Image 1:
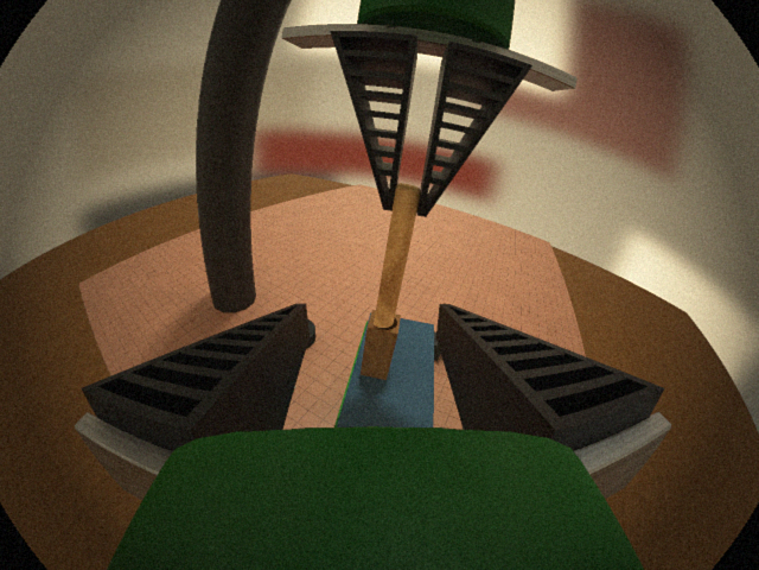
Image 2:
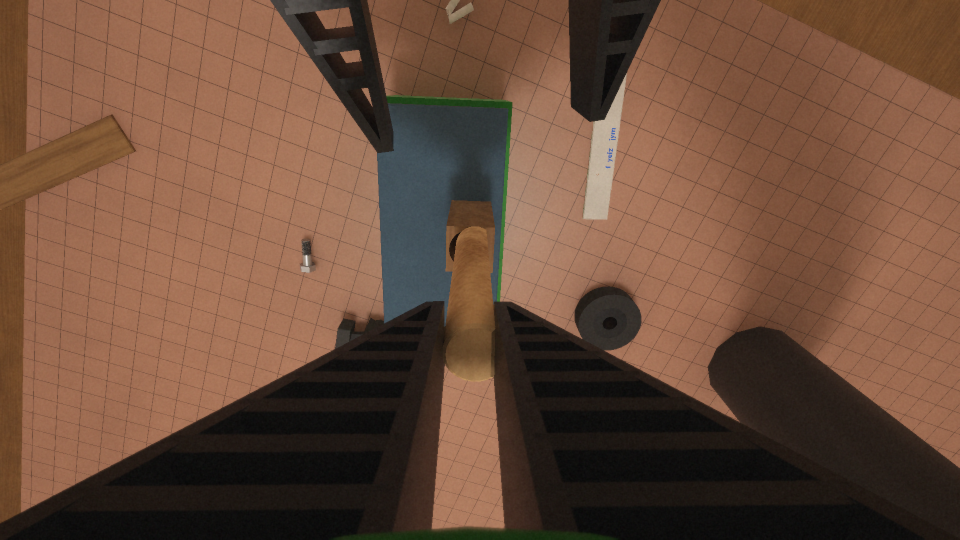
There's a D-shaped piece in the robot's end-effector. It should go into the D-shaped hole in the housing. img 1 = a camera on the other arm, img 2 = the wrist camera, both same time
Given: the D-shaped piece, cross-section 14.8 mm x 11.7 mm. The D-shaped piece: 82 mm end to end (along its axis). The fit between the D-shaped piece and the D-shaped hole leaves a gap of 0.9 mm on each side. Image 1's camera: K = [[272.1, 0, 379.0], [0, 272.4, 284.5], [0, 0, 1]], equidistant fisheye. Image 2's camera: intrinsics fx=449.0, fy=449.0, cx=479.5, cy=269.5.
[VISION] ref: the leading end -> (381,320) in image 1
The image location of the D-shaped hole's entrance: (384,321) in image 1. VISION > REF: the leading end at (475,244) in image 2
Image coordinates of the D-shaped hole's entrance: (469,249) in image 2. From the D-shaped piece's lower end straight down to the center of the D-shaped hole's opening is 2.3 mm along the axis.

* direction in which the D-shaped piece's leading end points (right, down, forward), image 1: [-0.14, 0.83, 0.53]
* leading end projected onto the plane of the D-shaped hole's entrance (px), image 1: (380,323)
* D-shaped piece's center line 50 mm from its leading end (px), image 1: (395,246)
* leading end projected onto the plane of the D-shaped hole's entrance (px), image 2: (475,242)
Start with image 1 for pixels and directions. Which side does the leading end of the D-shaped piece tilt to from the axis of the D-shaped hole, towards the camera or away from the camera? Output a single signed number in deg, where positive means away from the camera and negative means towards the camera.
1
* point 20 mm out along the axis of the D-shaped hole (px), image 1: (389,294)
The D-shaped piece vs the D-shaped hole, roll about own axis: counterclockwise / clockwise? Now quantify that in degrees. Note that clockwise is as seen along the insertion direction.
counterclockwise, 2°
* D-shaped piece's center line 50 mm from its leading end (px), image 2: (475,295)
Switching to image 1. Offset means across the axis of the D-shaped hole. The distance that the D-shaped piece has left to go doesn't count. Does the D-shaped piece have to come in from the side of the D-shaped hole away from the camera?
No
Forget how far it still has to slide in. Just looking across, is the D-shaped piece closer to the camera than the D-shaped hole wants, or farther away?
closer
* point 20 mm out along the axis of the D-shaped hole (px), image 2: (469,268)
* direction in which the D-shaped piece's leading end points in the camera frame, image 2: [-0.01, -0.35, 0.94]
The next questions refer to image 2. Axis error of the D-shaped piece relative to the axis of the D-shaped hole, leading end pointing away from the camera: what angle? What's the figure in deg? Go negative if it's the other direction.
1
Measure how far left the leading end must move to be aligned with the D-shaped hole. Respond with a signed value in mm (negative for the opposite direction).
2.0
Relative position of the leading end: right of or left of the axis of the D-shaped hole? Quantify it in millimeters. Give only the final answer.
right, 2.0 mm
